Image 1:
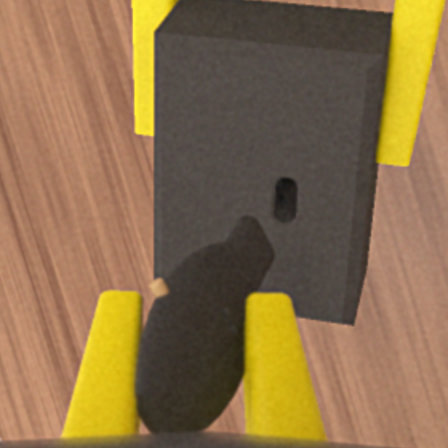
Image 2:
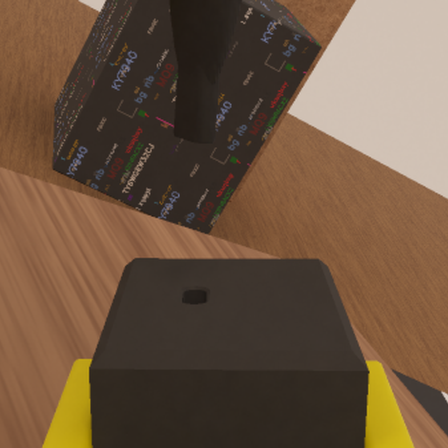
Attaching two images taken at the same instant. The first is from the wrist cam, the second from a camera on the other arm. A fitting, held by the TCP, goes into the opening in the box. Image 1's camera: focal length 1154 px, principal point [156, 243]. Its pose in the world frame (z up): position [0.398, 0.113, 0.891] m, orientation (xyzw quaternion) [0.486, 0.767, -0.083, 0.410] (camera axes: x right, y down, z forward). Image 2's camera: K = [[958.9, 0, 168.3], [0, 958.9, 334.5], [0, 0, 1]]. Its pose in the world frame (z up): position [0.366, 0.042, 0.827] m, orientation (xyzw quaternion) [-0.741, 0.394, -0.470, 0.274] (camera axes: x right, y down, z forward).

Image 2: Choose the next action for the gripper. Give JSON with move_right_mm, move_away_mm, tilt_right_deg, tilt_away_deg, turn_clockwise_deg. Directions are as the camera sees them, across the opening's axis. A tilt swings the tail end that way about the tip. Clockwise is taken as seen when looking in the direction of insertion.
{"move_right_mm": 0.0, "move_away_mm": 5.3, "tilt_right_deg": -4, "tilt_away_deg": 0, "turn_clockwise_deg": 31}
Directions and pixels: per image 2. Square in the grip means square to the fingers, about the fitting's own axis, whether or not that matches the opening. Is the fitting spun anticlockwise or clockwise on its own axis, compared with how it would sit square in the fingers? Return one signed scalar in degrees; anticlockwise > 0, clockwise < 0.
31
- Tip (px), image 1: [256, 238]
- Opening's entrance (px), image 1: [285, 201]
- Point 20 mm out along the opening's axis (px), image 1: [252, 287]
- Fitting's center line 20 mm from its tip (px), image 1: [198, 341]
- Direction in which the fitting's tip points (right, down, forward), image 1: [0.34, -0.48, 0.81]
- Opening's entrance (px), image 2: [194, 294]
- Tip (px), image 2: [193, 139]
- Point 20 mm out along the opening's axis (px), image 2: [193, 118]
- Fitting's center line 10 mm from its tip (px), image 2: [201, 38]
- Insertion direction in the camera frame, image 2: [0.01, 0.94, 0.33]
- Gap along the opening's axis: 19 mm
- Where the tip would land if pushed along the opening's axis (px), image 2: [194, 309]
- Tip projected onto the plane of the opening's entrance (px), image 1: [287, 163]
